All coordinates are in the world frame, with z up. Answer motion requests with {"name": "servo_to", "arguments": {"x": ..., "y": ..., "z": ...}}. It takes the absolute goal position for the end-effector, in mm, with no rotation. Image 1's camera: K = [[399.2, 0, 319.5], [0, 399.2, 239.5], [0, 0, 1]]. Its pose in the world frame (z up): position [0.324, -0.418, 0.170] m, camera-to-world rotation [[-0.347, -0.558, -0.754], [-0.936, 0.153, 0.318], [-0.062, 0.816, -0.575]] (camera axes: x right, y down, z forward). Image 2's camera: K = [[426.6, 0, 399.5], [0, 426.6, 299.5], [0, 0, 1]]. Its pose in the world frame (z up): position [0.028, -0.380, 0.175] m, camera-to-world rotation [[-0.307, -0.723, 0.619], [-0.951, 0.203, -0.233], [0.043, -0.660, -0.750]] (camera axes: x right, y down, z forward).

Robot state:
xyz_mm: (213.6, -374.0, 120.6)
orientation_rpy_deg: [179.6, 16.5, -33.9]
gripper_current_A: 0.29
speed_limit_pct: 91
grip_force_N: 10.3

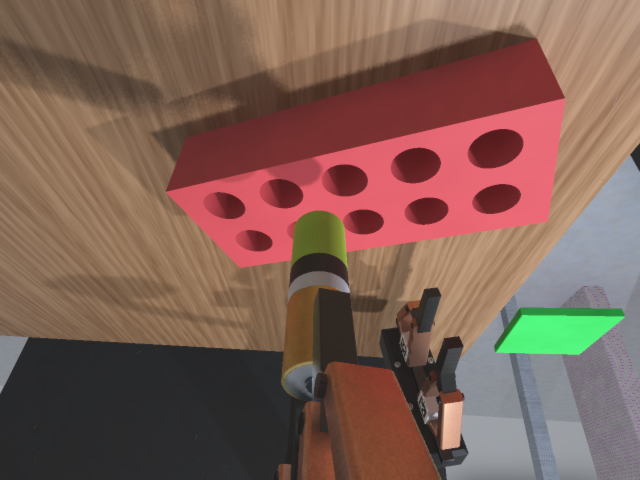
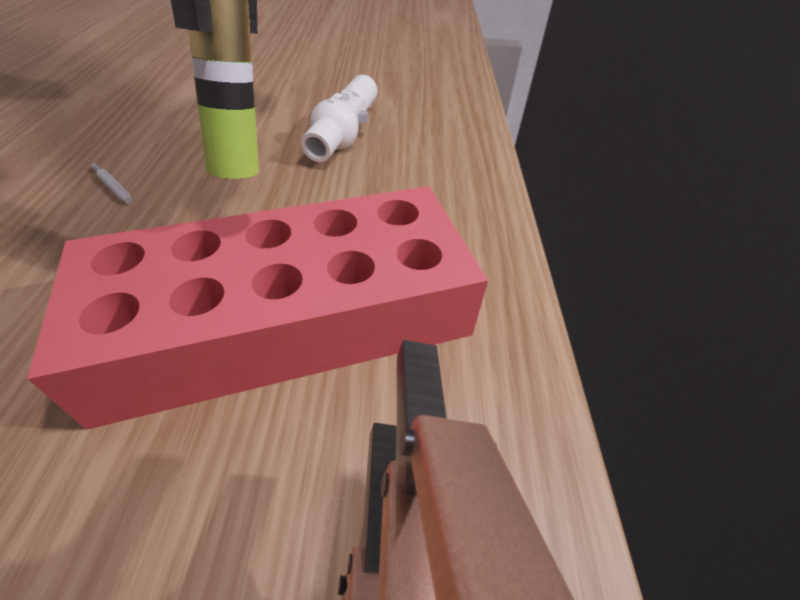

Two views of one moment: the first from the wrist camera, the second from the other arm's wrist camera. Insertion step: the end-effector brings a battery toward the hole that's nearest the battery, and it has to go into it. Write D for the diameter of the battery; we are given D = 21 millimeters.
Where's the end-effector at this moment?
(213.6, -374.0, 120.6)

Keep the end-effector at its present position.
{"name": "servo_to", "arguments": {"x": 213.6, "y": -374.0, "z": 120.6}}

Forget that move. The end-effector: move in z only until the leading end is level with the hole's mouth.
{"name": "servo_to", "arguments": {"x": 213.6, "y": -374.0, "z": 89.5}}
